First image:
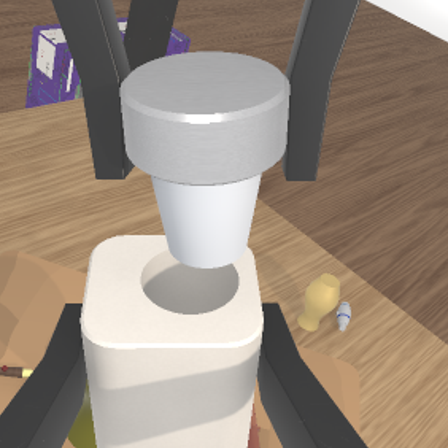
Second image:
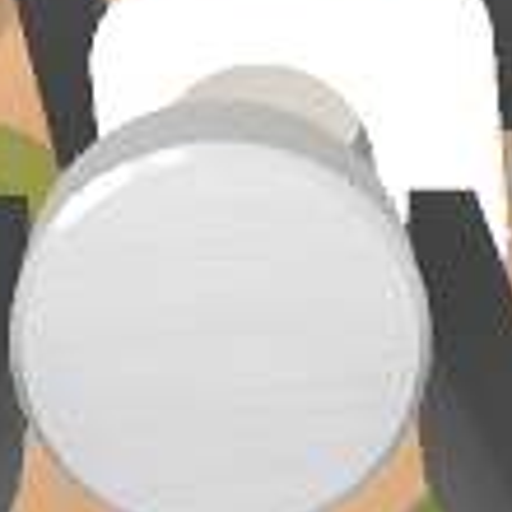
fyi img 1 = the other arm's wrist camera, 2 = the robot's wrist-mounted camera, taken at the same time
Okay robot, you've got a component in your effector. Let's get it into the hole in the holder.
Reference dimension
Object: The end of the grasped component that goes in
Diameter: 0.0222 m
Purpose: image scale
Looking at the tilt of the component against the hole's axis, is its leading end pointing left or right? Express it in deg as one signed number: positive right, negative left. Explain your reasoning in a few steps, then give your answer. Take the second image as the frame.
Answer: Leading end at (217, 191)
30 mm back along its center line: (219, 312)
If it were straight, that would be at (199, 294)
The difference has a component of 20.7 px right
At about 13.03 px/mm, that's 20.7 / 13.03 = 1.6 mm
Its rear end leans asin(1.6 / 30) = 3° that way, so its leading end points left
=> -3
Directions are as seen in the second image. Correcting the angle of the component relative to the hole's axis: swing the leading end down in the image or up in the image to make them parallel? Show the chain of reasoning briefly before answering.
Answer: Leading end at (217, 191)
30 mm back along its center line: (219, 312)
If it were straight, that would be at (199, 294)
The difference has a component of 18.5 px down in the image
At about 12.54 px/mm, that's 18.5 / 12.54 = 1.5 mm
Its rear end leans asin(1.5 / 30) = 3° that way, so its leading end points up in the image
=> down
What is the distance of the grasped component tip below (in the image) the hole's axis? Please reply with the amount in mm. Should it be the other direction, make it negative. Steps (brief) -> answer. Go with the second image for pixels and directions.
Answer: Leading end at (217, 191), hole at (261, 175)
Gap along the axis ≈ 12.2 mm
Pushed straight in, it lands at (223, 159)
Its miss has a component of 15.2 px up in the image
Scale that way ≈ 9.81 px/mm
Offset = 15.2 / 9.81 = 1.5 mm
=> -1.5
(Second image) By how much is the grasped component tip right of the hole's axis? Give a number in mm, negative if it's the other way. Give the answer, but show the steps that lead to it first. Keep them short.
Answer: Leading end at (217, 191), hole at (261, 175)
Gap along the axis ≈ 12.2 mm
Pushed straight in, it lands at (223, 159)
Its miss has a component of 37.4 px left
Scale that way ≈ 10.08 px/mm
Offset = 37.4 / 10.08 = 3.7 mm
=> -3.7
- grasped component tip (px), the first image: (207, 243)
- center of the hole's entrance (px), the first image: (189, 278)
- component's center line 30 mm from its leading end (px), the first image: (204, 116)
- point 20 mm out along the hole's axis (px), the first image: (191, 209)
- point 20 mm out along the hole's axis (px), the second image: (255, 232)
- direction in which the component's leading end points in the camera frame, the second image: [-0.01, -0.21, 0.98]
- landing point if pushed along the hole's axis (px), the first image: (205, 284)
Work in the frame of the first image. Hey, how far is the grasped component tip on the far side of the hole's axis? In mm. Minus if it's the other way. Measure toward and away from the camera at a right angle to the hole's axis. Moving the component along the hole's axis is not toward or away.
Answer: -1.7
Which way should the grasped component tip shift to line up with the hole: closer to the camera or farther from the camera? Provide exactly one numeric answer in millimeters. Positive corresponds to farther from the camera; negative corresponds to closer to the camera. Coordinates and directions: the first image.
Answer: 1.7
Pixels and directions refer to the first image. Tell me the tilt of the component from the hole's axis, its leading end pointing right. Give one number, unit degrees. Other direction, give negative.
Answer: 3
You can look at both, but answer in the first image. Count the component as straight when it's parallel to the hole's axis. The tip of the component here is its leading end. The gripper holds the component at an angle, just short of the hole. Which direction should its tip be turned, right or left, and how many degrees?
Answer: Left, 3 degrees
